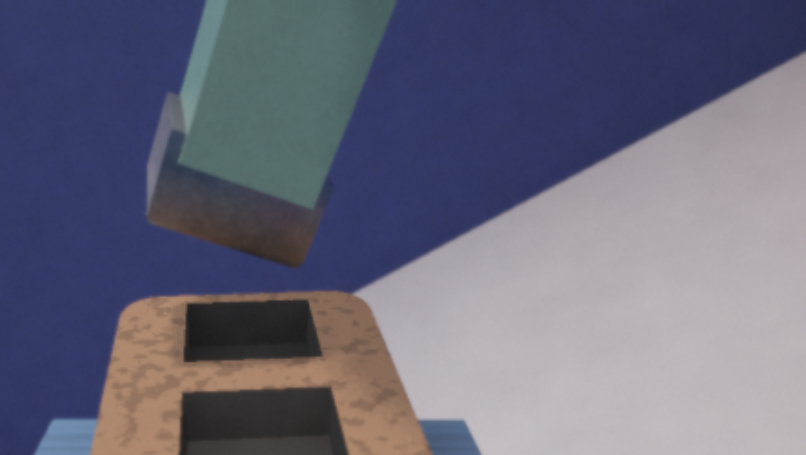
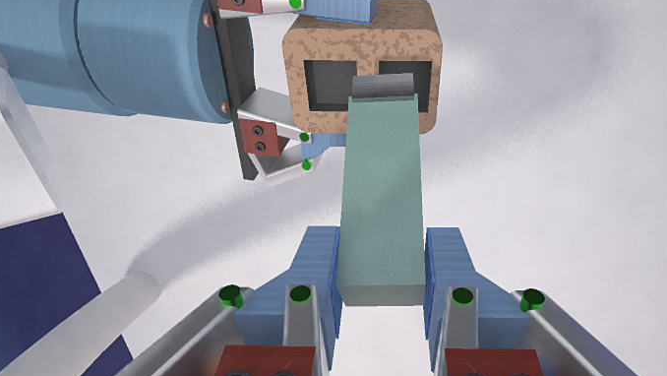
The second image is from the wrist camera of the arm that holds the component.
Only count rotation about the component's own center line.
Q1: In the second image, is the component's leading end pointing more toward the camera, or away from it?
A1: Away
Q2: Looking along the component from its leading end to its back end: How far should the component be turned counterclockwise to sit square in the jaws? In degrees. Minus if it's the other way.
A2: 4
